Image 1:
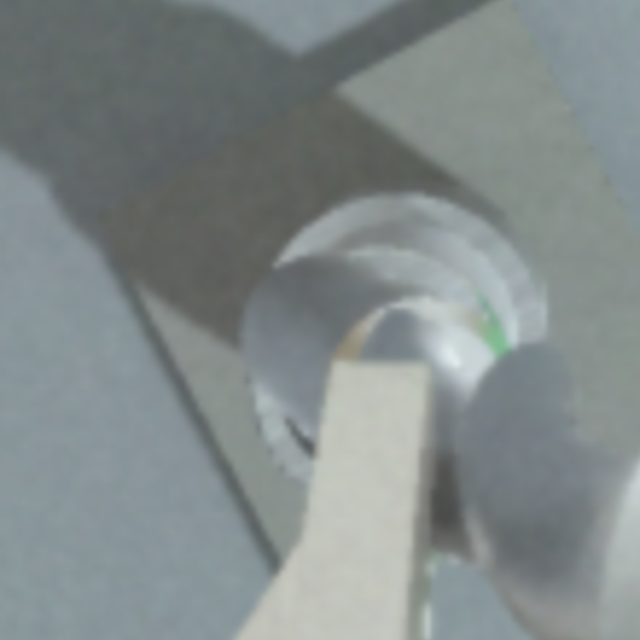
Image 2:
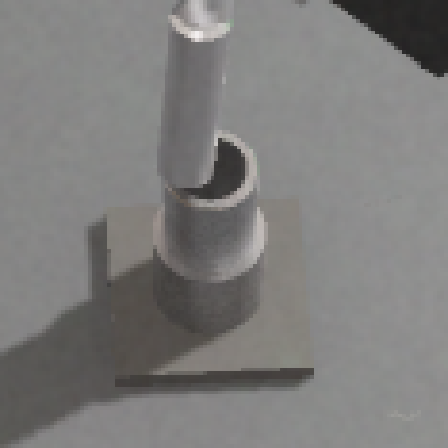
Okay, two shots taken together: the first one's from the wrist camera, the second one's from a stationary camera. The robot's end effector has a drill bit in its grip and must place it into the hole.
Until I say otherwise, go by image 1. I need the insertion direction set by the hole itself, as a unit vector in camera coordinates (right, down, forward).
[0.00, 0.05, 1.00]
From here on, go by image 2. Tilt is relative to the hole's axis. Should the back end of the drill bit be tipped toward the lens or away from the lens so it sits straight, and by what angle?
Toward the lens, 12°
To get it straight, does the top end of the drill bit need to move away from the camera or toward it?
Toward
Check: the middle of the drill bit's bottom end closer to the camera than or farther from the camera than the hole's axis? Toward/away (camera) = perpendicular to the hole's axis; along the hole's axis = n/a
closer
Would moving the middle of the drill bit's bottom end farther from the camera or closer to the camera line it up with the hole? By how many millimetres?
farther, 2.1 mm
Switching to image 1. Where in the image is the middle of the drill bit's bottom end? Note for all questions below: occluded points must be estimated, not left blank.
[319, 333]
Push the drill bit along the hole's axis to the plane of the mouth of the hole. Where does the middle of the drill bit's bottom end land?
[322, 329]
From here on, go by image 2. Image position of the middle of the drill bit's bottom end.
[184, 171]
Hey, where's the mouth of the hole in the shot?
[210, 168]
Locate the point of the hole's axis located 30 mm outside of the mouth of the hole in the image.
[212, 78]
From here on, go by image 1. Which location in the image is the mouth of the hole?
[380, 381]
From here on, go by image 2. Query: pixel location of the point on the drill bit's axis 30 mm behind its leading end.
[197, 52]
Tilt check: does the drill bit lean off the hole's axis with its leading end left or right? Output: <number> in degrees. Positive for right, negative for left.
-4
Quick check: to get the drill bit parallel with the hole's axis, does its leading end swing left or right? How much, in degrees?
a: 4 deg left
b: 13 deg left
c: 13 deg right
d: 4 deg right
d
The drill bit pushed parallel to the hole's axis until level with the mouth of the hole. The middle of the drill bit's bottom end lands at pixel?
[184, 177]
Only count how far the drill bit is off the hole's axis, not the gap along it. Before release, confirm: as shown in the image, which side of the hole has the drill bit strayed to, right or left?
Left
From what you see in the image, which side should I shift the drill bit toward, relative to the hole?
The right
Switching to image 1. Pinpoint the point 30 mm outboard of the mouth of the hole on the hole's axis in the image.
[346, 454]
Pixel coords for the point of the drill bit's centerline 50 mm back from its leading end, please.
[467, 429]
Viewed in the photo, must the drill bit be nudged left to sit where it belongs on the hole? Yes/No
No
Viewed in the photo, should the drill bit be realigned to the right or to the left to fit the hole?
Right
